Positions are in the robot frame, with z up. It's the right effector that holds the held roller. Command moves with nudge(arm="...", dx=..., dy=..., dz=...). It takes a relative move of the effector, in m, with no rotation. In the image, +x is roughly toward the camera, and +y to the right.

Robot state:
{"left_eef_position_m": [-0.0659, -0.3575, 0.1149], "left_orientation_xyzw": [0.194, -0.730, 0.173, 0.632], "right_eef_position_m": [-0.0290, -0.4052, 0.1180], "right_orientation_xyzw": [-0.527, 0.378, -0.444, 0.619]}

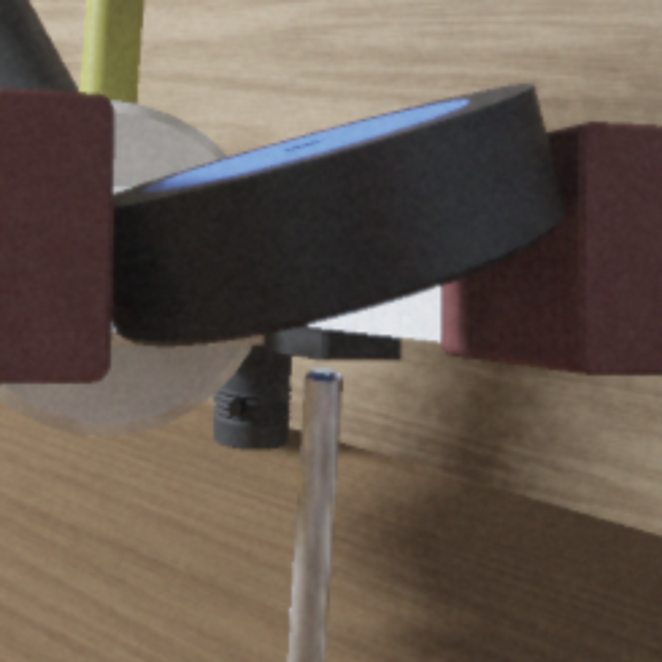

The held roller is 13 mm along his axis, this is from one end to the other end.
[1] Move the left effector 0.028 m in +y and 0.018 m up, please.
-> nudge(arm="left", dx=0.0000, dy=0.0280, dz=0.0180)
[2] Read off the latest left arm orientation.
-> [0.194, -0.730, 0.173, 0.632]
